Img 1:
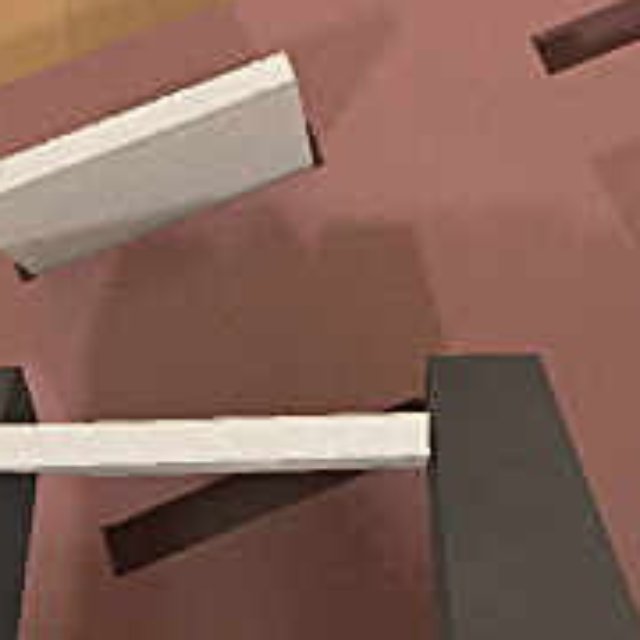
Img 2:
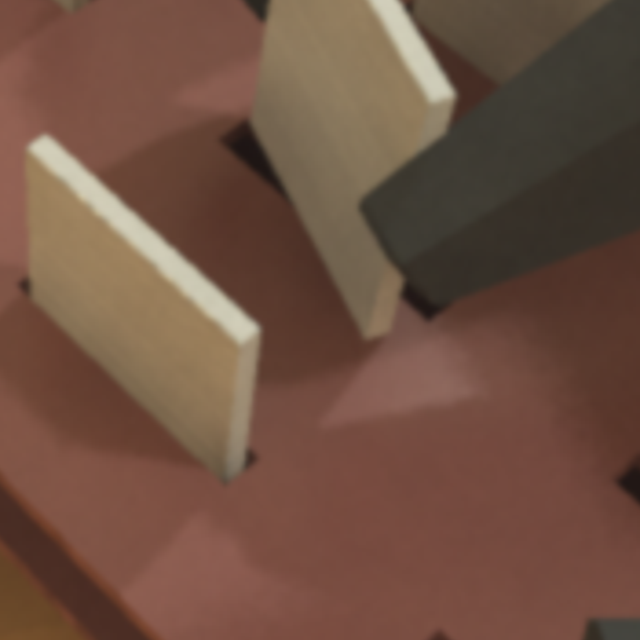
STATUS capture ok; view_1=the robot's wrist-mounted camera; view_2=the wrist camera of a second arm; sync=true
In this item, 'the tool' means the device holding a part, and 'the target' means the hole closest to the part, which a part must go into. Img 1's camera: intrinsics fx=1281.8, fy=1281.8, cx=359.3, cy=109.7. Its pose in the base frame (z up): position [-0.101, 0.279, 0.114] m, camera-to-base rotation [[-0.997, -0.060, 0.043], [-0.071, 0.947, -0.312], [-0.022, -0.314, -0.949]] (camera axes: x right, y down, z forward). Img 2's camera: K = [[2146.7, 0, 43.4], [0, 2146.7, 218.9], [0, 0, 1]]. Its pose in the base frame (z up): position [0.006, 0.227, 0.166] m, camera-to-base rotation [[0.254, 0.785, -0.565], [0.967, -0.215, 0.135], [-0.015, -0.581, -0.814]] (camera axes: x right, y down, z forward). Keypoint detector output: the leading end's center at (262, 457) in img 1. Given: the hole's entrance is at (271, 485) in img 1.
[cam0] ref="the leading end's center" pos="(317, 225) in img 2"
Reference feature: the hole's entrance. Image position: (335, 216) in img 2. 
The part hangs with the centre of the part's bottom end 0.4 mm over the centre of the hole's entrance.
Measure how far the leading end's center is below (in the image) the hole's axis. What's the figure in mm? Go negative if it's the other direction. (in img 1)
-2
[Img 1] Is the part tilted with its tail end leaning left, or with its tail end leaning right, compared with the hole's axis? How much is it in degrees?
left, 1°
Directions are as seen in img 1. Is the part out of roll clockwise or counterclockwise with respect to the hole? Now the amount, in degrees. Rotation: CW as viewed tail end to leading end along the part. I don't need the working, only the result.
clockwise, 20°
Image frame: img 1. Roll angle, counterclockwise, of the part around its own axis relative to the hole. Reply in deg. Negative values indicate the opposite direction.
-20
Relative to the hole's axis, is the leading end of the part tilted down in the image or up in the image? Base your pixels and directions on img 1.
up
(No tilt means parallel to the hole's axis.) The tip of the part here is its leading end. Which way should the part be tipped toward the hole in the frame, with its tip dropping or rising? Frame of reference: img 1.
dropping
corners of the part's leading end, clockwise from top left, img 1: (102, 447), (423, 437), (424, 467), (102, 476)
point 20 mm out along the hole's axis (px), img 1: (241, 472)
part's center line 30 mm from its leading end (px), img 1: (197, 441)
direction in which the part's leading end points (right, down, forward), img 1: [0.04, 0.29, 0.96]
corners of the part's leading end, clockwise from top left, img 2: (250, 124), (272, 118), (388, 333), (365, 341)
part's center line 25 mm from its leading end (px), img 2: (357, 38)
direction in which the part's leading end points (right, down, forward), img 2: [-0.02, 0.58, 0.82]
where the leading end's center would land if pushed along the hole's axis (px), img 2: (316, 228)
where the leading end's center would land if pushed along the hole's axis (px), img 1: (263, 457)
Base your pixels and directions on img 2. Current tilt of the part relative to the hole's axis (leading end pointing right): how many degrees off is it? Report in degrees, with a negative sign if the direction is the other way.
-2
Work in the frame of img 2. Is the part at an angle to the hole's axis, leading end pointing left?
yes
